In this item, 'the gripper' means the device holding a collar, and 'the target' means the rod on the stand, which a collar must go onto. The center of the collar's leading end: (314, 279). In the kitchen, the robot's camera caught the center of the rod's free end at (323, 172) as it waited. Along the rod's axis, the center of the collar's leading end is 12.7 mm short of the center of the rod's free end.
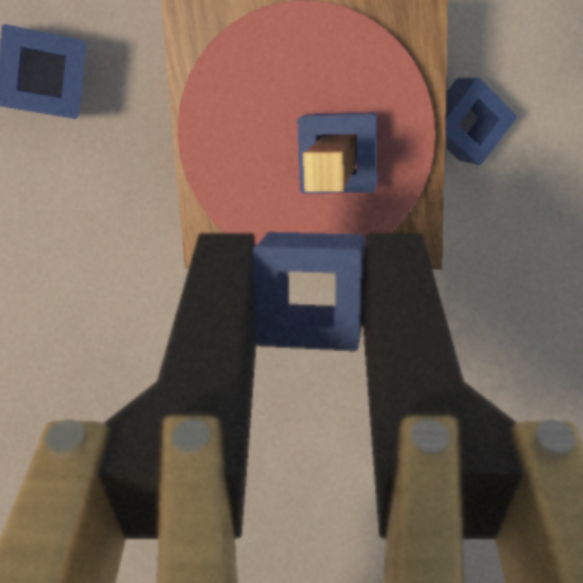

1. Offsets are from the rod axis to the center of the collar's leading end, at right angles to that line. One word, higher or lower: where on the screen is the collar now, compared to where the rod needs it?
lower
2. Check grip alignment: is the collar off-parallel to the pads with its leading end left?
No
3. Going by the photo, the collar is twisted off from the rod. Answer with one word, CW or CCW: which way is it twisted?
CW
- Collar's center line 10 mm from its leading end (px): (307, 297)
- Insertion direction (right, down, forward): [0.13, -0.28, 0.95]
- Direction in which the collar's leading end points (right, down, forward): [0.13, -0.28, 0.95]
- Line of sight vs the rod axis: 11°
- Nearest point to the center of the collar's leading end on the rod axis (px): (315, 183)
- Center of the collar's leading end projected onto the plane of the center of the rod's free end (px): (322, 260)
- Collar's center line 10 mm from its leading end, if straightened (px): (307, 297)
